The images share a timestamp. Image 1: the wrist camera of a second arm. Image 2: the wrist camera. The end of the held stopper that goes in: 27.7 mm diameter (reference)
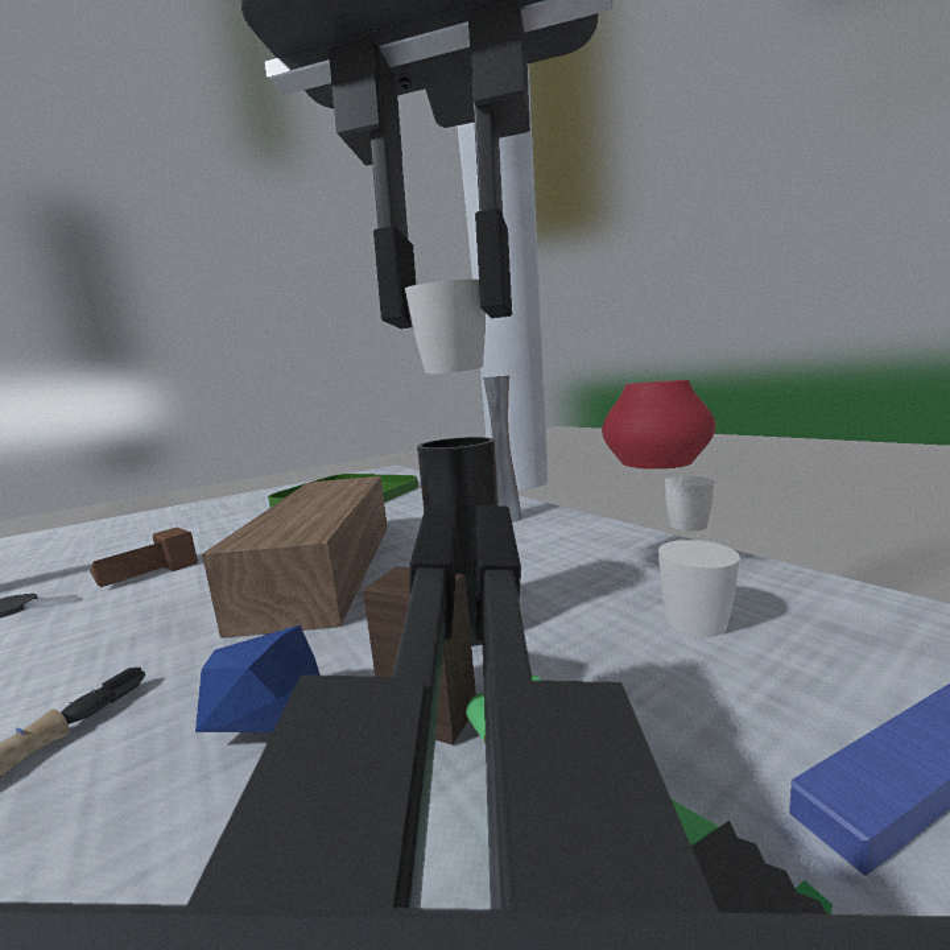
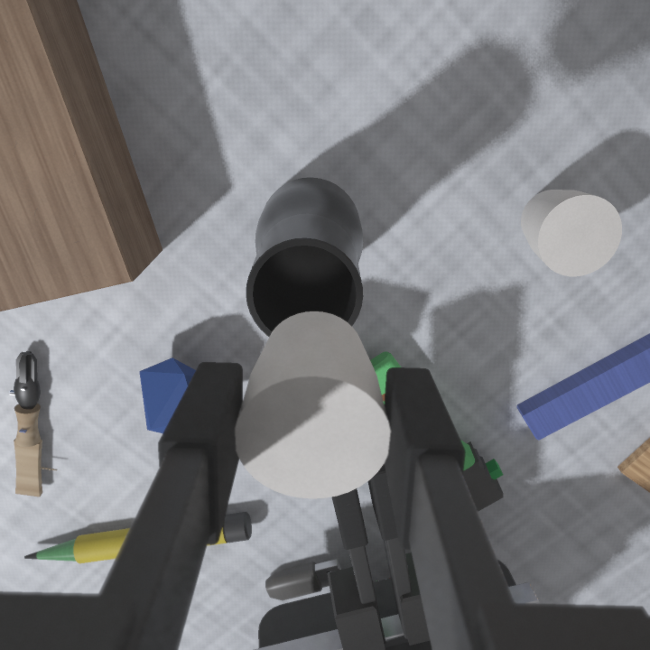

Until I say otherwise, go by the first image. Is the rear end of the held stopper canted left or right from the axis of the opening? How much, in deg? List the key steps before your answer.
Leading end at [454, 369]
30 mm back along its center line: [445, 287]
If it were straight, that would be at [447, 288]
The difference has a component of 2.1 px left
At about 2.67 px/mm, that's 2.1 / 2.67 = 0.8 mm
Its rear end leans asin(0.8 / 30) = 2° that way, so its leading end points right
Final answer: 2 degrees left

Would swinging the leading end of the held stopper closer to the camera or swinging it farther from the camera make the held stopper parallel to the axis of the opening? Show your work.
If it were straight, the held stopper would be seen about 92° from end-on
It's seen about 85° from end-on
Its rear end leans 92 - 85 = 7° closer to the camera, so its leading end points farther from the camera
Final answer: closer

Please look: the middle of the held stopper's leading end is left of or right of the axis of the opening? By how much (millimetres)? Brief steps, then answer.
Leading end at [454, 369], opening at [455, 442]
Gap along the axis ≈ 29.3 mm
Pushed straight in, it lands at [460, 443]
Its miss has a component of 5.1 px right
Scale that way ≈ 2.43 px/mm
Offset = 5.1 / 2.43 = 2.1 mm
Final answer: 2.1 mm right

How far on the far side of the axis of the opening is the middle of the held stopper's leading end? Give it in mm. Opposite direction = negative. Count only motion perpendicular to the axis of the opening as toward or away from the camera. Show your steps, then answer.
The first image: leading end at [454, 369], opening at [455, 442]
The second image: leading end at [314, 354], opening at [304, 295]
Let g be the gap along the axis, d the offset away from the first image's camera, and s the offset to the right in the first image
s ≈ 2.1 mm
In the first image it looks 28.5 mm out along the axis: 0.99 g + 0.13 d = 28.5
In the second image it looks 13.3 mm out along the axis: 0.33 g - 0.89 d - 0.31 s = 13.3
Solving: g = 29.4 mm, d = -4.8 mm
Final answer: -4.8
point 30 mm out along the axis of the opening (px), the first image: [449, 368]
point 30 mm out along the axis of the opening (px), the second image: [300, 339]
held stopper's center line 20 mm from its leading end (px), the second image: [313, 406]
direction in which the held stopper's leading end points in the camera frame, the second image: [0.00, -0.49, 0.87]
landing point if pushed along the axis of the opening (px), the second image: [315, 309]
